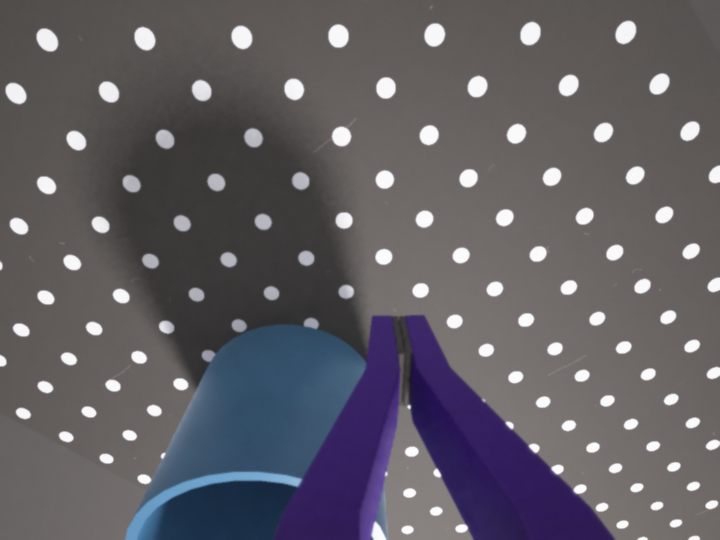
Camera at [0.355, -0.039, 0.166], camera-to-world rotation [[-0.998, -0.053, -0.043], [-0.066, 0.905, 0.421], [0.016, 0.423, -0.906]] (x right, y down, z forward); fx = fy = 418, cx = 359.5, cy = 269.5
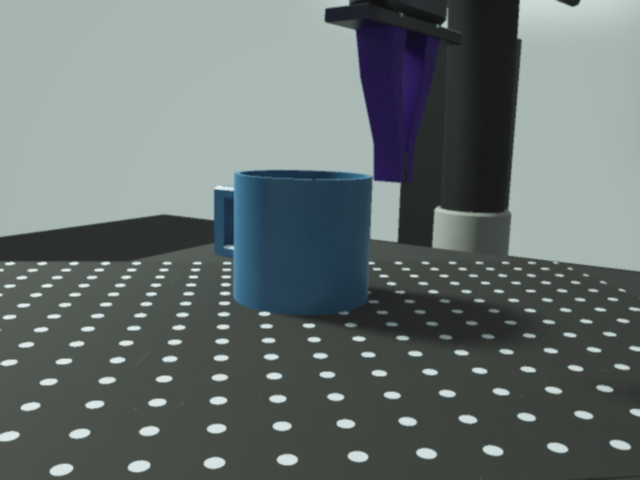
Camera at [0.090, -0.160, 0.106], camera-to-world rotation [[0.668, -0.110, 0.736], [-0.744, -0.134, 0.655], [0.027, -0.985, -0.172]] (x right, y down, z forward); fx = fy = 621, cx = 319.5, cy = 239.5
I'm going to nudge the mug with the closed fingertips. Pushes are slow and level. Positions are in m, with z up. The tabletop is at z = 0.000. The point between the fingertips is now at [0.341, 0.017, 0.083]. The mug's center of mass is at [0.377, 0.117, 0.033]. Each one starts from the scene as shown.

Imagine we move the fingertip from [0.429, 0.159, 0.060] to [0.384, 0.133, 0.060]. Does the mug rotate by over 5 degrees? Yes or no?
Yes

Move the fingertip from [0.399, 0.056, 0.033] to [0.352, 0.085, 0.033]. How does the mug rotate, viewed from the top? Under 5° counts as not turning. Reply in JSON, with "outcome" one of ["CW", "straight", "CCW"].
{"outcome": "CW"}

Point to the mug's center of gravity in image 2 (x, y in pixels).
[294, 245]

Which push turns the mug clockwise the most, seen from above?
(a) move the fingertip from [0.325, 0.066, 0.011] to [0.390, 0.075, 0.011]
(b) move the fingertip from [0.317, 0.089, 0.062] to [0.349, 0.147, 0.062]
(b)

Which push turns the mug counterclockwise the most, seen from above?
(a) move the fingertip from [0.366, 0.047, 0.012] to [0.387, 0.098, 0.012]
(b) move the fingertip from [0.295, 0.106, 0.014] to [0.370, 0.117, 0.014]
(a)

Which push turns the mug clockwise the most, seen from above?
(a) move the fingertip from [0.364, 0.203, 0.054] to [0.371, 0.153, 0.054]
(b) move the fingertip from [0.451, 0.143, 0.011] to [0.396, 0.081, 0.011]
(b)
